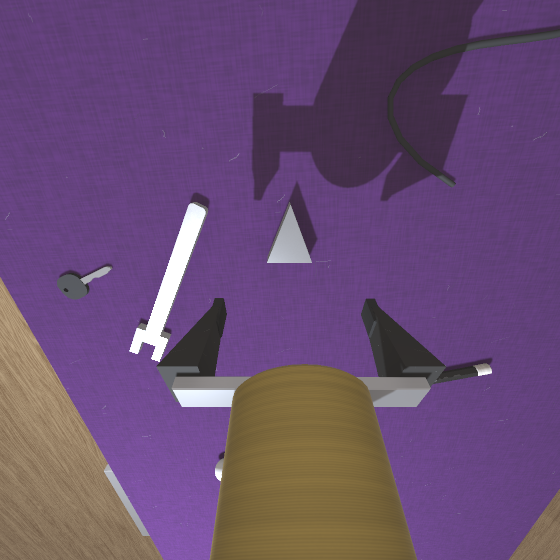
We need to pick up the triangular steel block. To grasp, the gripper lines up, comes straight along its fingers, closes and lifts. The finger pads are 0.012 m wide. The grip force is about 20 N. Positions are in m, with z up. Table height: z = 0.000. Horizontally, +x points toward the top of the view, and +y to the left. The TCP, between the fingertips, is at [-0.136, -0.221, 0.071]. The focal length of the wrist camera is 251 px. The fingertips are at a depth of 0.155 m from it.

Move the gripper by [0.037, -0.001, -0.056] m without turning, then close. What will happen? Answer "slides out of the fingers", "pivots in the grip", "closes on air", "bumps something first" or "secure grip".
secure grip

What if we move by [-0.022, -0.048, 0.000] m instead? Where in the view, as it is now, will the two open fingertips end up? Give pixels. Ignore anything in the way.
[301, 335] and [431, 336]

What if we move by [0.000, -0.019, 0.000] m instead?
[256, 306] and [393, 306]

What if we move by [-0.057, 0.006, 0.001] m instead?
[223, 377] and [343, 377]

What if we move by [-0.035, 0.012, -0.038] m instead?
[223, 319] and [327, 319]

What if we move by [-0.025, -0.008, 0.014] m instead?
[238, 352] and [377, 352]

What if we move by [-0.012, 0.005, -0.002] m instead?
[220, 321] and [352, 321]

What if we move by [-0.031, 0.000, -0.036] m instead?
[237, 317] and [343, 317]
